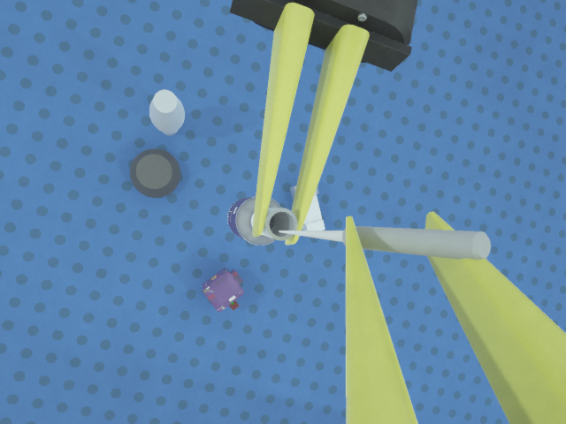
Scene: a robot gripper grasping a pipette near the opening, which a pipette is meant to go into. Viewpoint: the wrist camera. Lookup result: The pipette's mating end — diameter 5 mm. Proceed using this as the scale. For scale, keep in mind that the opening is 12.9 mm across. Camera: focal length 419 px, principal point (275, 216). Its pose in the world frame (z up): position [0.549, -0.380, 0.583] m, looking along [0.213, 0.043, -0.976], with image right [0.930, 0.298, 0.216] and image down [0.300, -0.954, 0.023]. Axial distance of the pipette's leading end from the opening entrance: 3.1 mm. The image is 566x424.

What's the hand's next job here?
Tilt the pipette's tail end 21.9° to the left, pivoting on its leading end. Shift the pipette 3.5 mm toward the top of the picture. Then guide it straight in.
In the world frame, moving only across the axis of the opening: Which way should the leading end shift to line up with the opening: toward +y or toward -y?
+y
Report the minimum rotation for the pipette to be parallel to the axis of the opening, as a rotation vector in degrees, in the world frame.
[7, -21, 0]
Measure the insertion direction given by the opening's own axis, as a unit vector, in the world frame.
[0.02, 0.00, -1.00]
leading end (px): (279, 231)
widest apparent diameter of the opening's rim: 25 px
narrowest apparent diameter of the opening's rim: 24 px
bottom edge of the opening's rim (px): (281, 236)
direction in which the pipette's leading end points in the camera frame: [-0.55, -0.01, 0.83]
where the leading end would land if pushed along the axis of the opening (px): (278, 231)
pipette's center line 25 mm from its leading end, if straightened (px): (291, 234)
